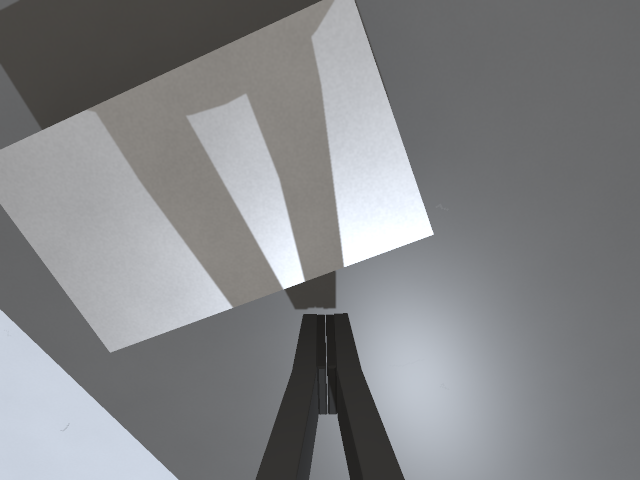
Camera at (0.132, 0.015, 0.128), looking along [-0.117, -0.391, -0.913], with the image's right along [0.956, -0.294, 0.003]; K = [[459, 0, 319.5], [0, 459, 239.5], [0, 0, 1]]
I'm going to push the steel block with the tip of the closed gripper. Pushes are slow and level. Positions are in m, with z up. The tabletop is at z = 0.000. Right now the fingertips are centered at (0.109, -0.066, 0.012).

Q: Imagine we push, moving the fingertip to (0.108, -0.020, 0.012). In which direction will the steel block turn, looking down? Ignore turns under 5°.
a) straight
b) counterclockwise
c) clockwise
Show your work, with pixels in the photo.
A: The push goes from (325, 336) to (272, 201).
In the photo, it goes mostly up.
The center of mass is at (222, 180). Projected to the push's height, it's at (225, 177).
The push's line passes right of the center of mass.
Pushing up, right of the center of mass, turns it counterclockwise.
Answer: b
